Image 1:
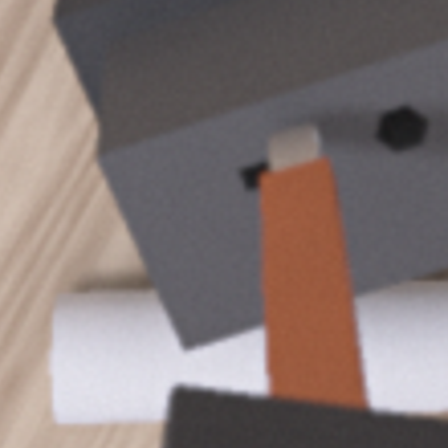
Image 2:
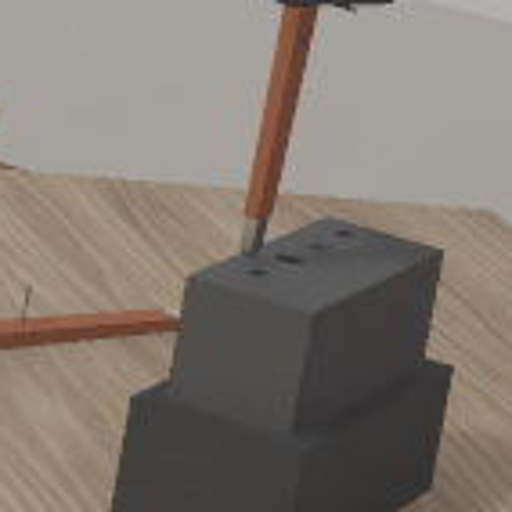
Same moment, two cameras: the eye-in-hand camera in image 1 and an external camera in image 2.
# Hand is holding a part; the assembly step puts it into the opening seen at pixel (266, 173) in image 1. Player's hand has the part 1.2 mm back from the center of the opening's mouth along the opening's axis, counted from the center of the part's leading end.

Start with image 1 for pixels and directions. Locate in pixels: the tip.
(294, 131)
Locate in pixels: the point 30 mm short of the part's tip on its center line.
(313, 348)
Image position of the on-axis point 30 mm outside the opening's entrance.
(277, 385)
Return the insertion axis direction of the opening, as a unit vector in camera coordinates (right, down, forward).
[-0.04, -0.33, 0.94]
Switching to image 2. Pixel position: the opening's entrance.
(259, 272)
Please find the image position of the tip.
(249, 255)
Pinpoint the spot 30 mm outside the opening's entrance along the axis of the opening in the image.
(290, 104)
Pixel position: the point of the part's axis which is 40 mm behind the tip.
(295, 34)
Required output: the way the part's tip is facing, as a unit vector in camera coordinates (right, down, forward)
[-0.19, 0.97, 0.15]
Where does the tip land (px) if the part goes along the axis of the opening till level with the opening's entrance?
(248, 262)
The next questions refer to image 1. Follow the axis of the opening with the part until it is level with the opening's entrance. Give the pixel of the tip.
(293, 124)
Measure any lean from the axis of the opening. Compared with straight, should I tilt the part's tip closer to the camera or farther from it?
Farther from the camera.
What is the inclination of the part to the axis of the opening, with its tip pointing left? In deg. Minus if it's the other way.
0
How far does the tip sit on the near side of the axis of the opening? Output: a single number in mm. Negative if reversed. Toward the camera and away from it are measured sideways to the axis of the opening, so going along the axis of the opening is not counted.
+5
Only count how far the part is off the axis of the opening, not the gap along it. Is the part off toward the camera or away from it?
toward
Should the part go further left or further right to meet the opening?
left
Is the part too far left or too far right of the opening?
right
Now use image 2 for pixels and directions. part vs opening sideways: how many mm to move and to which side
2 mm, right
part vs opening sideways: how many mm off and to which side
2 mm, left
